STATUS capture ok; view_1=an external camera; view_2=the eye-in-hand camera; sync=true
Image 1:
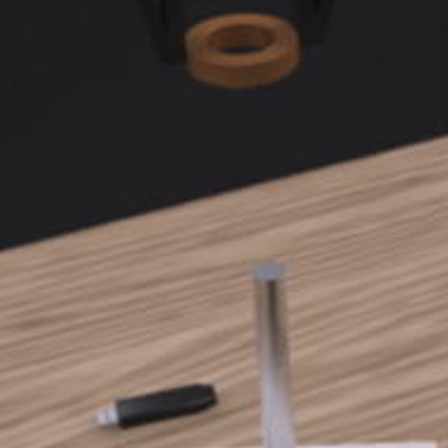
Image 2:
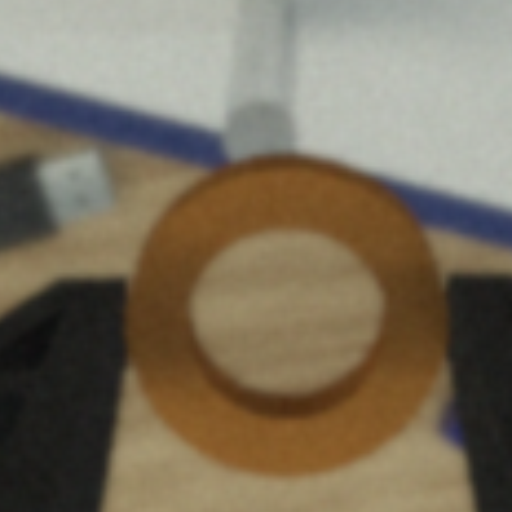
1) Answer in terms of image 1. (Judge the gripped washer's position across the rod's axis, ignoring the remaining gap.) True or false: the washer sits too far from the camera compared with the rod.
False
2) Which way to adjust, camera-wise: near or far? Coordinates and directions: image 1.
Far.
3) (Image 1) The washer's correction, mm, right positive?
2.2 mm
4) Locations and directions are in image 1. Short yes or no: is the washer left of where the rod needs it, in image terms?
Yes
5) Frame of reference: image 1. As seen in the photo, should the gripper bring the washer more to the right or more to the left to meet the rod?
It should bring it more to the right.
